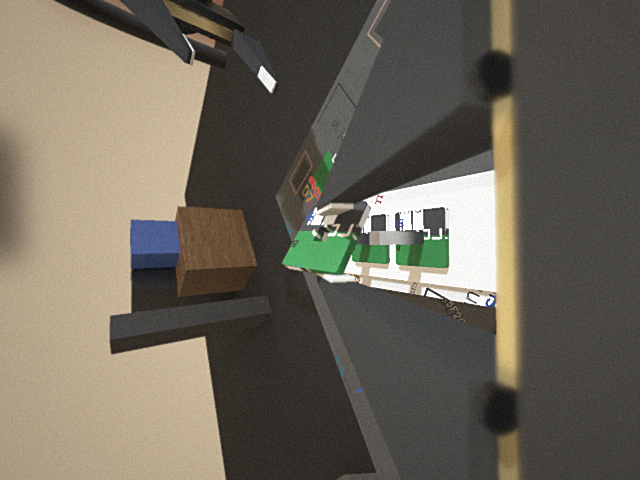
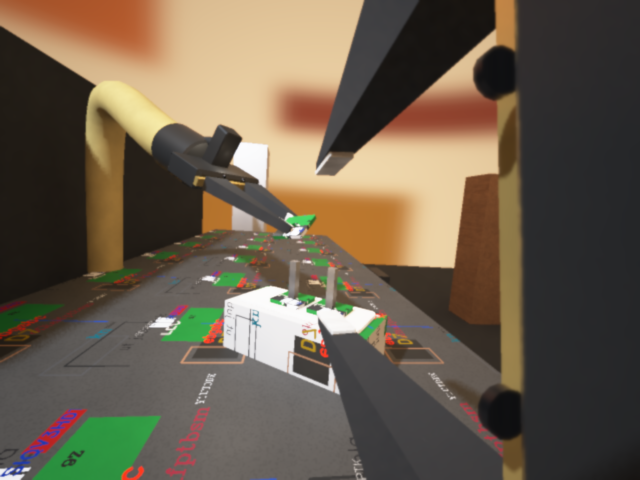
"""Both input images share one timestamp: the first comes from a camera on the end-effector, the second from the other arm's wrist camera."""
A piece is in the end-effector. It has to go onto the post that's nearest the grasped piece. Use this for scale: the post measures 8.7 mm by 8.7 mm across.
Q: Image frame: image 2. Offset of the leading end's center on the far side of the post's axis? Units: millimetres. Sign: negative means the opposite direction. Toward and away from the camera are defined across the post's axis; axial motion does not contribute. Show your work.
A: Image 2: leading end at (295, 228), post at (295, 261)
Image 1: leading end at (327, 239), post at (374, 237)
Let g be the gap along the axis, d the offset away from image 2's camera, and s the offset to the right in image 2
s ≈ -1.8 mm
In image 2 it looks 38.1 mm out along the axis: 0.98 g + 0.2 d = 38.1
In image 1 it looks 0.8 mm across the axis (down is positive): 0.82 d + 0.57 s = 0.8
Solving: g = 38.4 mm, d = 2.2 mm
=> 2.2
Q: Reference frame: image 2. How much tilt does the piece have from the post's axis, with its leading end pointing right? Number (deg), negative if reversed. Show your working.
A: Leading end at (295, 228)
10 mm back along its center line: (292, 221)
If it were straight, that would be at (296, 220)
The difference has a component of 3.7 px left
At about 0.86 px/mm, that's 3.7 / 0.86 = 4.3 mm
Its tail end leans asin(4.3 / 10) = 25° that way, so its leading end points right
=> 25
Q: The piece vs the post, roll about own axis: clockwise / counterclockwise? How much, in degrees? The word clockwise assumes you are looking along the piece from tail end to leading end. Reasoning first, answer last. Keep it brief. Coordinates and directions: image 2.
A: Across its leading end, its midline runs from (282, 229) to (309, 227)
Matched to the post, that would run from (282, 229) to (309, 227)
So it's rolled about 0°
=> 0 degrees
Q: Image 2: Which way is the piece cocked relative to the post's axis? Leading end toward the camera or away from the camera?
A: away
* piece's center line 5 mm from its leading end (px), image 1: (322, 234)
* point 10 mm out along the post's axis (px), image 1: (362, 237)
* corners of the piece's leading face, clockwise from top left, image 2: (290, 220), (317, 218), (302, 238), (273, 239)
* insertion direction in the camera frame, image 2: [-0.07, 0.99, 0.12]
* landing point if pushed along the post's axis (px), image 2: (293, 260)
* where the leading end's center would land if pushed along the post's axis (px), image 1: (377, 239)
